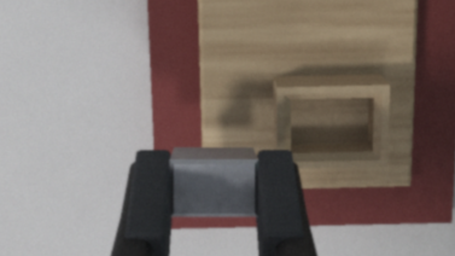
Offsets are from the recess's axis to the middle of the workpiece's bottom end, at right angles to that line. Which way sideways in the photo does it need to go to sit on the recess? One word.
right
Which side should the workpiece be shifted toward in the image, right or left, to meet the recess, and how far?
Right, 23.6 mm
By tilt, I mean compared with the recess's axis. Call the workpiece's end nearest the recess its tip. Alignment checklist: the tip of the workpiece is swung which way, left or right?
left
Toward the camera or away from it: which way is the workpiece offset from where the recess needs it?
Away
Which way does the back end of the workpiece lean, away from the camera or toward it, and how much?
Toward the camera, 10 degrees.
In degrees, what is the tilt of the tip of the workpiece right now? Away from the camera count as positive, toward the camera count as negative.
+10°
